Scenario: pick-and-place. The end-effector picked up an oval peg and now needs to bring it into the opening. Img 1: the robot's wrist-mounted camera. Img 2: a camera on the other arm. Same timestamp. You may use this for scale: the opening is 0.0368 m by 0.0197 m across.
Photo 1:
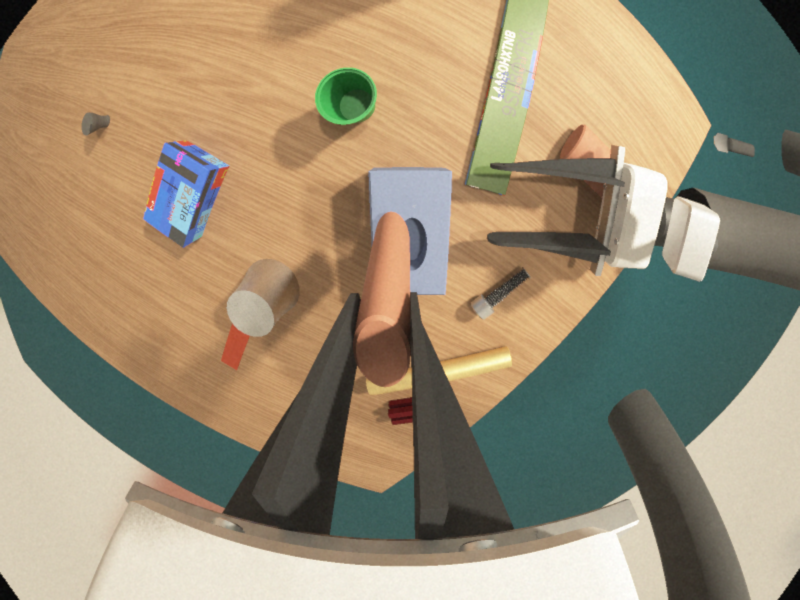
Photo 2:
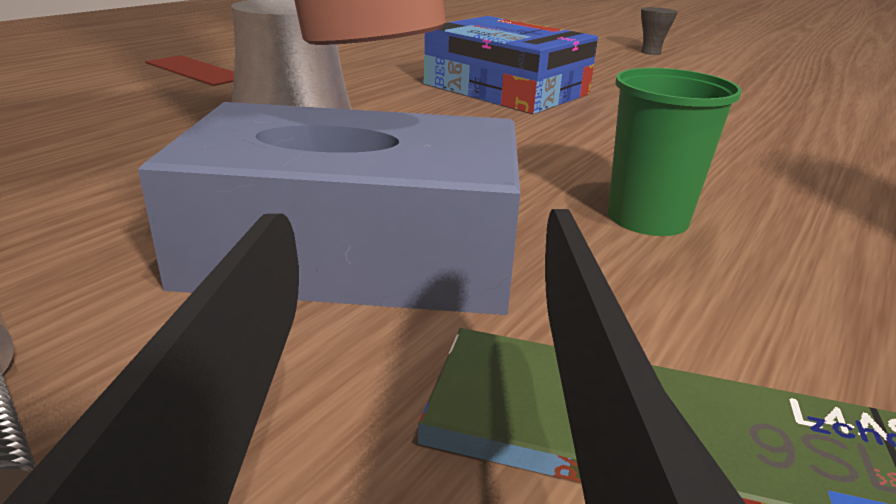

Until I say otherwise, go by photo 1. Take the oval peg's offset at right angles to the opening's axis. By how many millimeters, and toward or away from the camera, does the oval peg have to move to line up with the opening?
10.2 mm away from the camera.
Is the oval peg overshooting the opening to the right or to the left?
left
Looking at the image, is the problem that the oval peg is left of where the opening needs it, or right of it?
It's left of it.
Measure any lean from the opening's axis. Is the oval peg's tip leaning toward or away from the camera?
It's leaning toward the camera.
